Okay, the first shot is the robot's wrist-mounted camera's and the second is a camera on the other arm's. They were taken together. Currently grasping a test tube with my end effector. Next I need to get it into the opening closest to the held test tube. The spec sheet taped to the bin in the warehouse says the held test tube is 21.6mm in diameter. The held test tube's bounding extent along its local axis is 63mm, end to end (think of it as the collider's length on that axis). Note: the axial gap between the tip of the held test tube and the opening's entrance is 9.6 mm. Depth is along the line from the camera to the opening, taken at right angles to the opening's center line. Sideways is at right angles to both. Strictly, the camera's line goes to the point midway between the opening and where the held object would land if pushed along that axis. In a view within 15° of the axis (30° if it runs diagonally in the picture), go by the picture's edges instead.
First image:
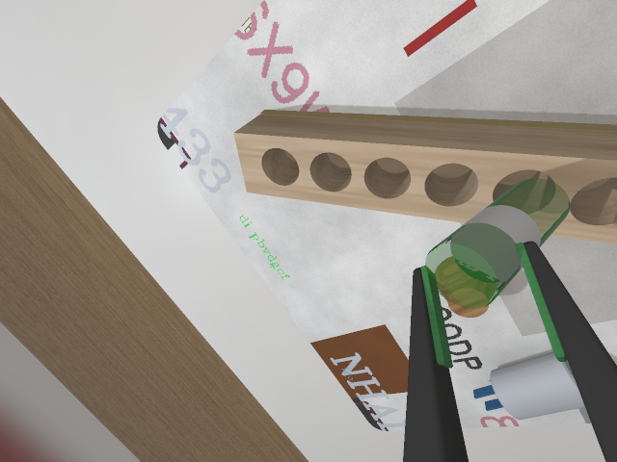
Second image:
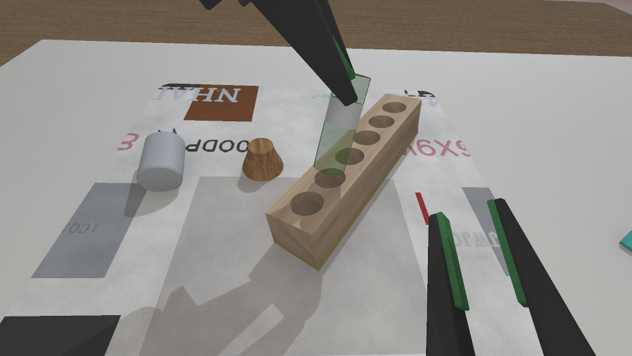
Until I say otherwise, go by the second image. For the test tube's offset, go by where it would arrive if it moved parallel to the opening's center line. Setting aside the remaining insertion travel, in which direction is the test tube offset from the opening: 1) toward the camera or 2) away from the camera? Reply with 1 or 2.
1
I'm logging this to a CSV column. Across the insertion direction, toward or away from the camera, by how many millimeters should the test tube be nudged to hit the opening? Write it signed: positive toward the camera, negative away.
-3.4
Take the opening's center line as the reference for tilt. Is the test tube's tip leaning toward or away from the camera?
It's leaning toward the camera.
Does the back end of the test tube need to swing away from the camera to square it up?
No
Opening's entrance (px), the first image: [522, 193]
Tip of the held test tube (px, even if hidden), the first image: [536, 203]
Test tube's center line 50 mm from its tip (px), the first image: [479, 256]
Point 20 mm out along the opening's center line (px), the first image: [530, 219]
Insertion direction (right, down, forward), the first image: [0.35, -0.60, 0.72]
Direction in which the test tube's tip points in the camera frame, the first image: [0.76, -0.39, 0.53]
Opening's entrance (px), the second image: [329, 177]
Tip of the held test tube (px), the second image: [328, 170]
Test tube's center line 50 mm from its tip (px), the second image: [348, 96]
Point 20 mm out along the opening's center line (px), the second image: [327, 154]
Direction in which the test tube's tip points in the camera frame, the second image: [-0.23, 0.92, 0.33]
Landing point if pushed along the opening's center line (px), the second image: [329, 180]
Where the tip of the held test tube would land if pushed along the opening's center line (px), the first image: [532, 191]
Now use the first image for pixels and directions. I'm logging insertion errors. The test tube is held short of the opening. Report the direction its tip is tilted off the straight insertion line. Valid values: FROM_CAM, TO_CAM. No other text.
FROM_CAM
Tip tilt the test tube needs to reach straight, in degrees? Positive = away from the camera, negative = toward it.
-19°
